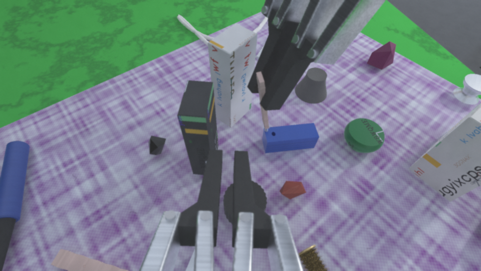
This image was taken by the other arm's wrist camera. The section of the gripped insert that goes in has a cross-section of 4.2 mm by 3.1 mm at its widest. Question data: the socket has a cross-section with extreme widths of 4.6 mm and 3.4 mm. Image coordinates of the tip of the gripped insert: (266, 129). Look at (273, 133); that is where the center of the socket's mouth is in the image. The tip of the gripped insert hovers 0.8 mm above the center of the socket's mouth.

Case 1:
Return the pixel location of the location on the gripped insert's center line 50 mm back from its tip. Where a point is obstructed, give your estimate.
(261, 89)

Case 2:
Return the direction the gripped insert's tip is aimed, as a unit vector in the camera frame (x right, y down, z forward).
[0.15, 0.55, 0.82]

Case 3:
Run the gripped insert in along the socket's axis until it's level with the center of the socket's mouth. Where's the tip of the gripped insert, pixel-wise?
(266, 130)

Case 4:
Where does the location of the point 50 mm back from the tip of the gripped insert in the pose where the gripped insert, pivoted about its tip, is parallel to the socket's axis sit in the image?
(273, 87)

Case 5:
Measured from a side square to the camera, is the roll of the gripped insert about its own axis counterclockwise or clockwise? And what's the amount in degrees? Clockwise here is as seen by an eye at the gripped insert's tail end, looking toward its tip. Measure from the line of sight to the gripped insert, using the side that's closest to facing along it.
Hard to tell from this view: somewhere between 21 deg clockwise and 39 deg counterclockwise. I'd look again from closer, or from another side.

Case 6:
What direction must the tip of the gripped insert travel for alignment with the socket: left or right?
Right

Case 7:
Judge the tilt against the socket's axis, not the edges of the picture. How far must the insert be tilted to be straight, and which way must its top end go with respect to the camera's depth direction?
3 degrees, top end away from the camera

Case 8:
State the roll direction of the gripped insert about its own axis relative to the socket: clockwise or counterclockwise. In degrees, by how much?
Hard to tell from this view: somewhere between 34 deg clockwise and 25 deg counterclockwise. A closer look or another angle would help.

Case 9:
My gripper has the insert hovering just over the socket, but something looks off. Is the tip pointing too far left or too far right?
Too far right.

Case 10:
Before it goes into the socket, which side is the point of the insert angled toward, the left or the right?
It's angled toward the right.

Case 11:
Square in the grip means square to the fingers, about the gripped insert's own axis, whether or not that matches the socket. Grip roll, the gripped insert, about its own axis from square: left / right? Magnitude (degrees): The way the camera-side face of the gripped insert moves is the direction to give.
Unclear from this view: probably between 42 deg left and 17 deg right. I'd look again from closer, or from another side.

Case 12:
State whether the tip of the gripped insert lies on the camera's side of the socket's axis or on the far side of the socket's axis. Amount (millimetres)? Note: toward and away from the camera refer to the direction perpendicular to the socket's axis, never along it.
Far side, 2 mm

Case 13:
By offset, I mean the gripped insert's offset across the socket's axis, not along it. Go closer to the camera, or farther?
Closer.
